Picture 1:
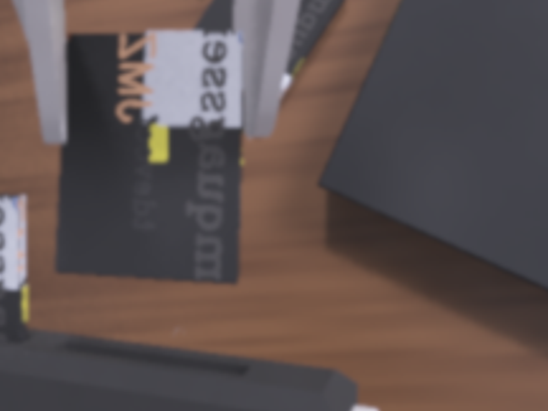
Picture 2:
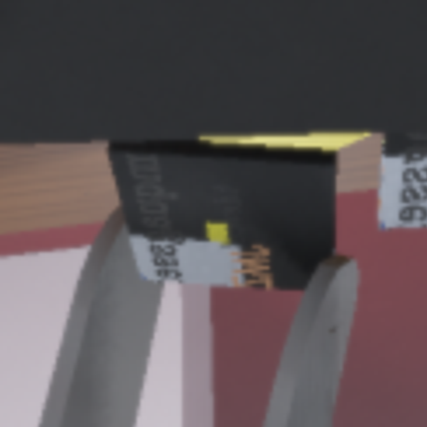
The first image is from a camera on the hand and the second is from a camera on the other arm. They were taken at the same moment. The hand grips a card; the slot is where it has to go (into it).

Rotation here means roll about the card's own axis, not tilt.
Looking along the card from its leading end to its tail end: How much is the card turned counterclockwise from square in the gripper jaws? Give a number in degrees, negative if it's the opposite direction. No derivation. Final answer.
16
